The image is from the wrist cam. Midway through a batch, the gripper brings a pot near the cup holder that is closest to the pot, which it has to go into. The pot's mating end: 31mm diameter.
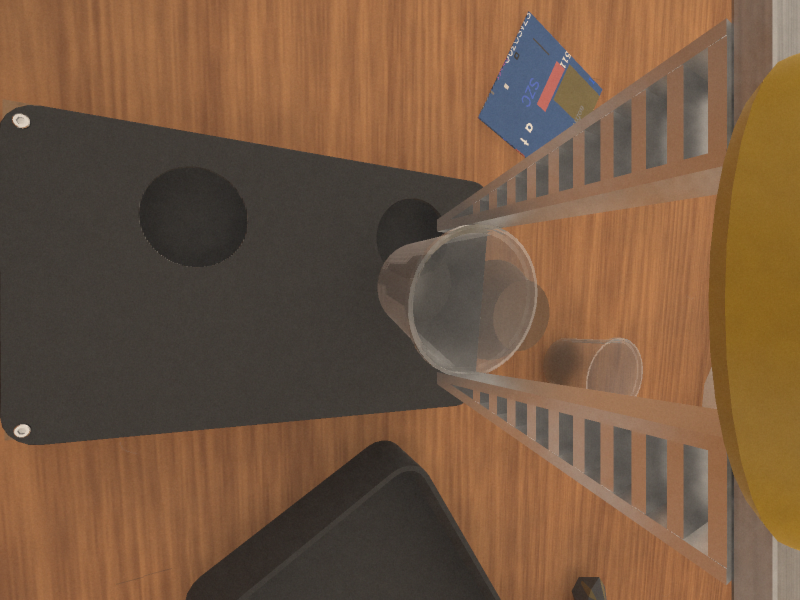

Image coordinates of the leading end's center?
[415, 285]

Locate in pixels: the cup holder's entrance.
[413, 238]

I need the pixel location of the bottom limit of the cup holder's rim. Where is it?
[411, 278]

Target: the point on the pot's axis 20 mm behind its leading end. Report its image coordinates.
[443, 292]

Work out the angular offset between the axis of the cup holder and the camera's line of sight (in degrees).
27

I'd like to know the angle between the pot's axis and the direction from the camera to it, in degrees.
29

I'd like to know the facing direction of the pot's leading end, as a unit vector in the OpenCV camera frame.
[-0.44, -0.16, 0.88]

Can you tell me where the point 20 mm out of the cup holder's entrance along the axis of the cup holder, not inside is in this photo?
[437, 237]

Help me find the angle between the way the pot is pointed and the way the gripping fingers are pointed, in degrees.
14

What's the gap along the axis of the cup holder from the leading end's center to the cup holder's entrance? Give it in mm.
21 mm

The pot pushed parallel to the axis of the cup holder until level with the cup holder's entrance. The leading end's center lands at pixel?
[392, 281]

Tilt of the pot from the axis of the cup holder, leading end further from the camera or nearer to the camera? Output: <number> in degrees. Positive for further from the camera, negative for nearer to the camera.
0

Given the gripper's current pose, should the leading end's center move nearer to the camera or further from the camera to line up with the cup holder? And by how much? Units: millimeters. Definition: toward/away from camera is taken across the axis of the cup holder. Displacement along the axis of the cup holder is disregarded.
9 mm further
